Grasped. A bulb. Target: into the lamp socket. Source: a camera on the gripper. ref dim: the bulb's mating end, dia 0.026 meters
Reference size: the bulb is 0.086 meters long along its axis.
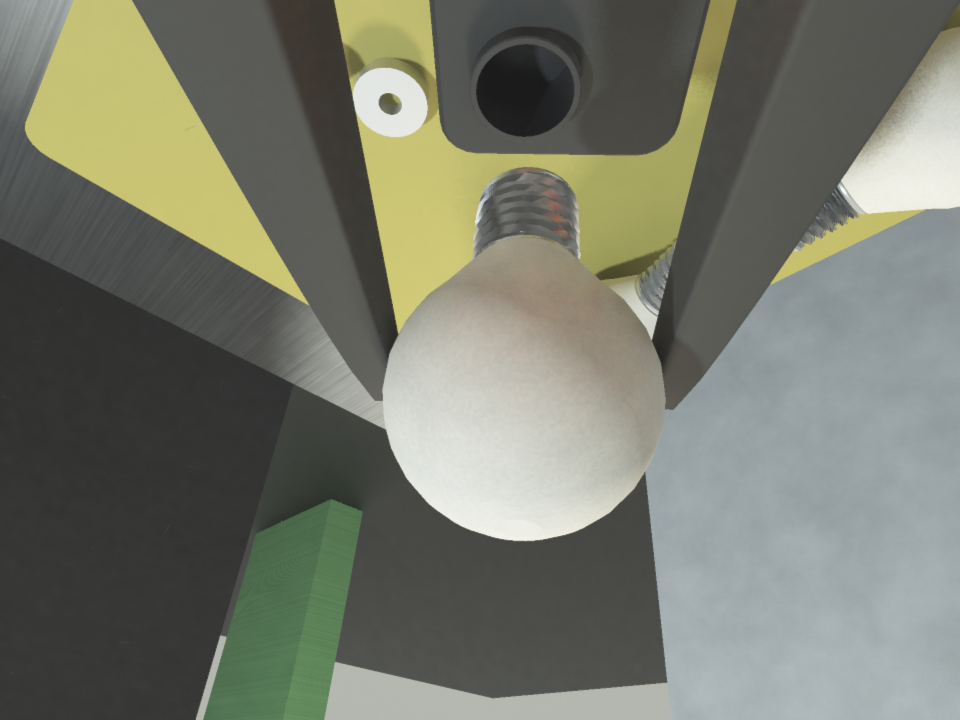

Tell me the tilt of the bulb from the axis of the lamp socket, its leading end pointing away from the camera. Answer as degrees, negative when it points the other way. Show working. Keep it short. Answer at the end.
Leading end at (527,206)
50 mm back along its center line: (522,363)
If it were straight, that would be at (523,363)
The difference has a component of 0.3 px closer to the camera
At about 2.85 px/mm, that's 0.3 / 2.85 = 0.1 mm
Its rear end leans asin(0.1 / 50) = 0° that way
Final answer: 0

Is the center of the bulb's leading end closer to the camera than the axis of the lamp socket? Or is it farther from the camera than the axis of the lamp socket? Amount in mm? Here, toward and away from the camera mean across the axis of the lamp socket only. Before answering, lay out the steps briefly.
Leading end at (527,206), lamp socket at (525,93)
Gap along the axis ≈ 34.5 mm
Pushed straight in, it lands at (529,128)
Its miss has a component of 34.8 px farther from the camera
Scale that way ≈ 3.25 px/mm
Offset = 34.8 / 3.25 = 10.7 mm
Final answer: Farther, 10.7 mm

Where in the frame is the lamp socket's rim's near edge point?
(526,44)

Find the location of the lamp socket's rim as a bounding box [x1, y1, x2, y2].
[476, 44, 574, 136]

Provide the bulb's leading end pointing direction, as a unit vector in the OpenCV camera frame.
[0.06, -0.80, 0.60]

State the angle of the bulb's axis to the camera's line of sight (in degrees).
39°

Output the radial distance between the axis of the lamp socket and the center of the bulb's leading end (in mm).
10.8 mm
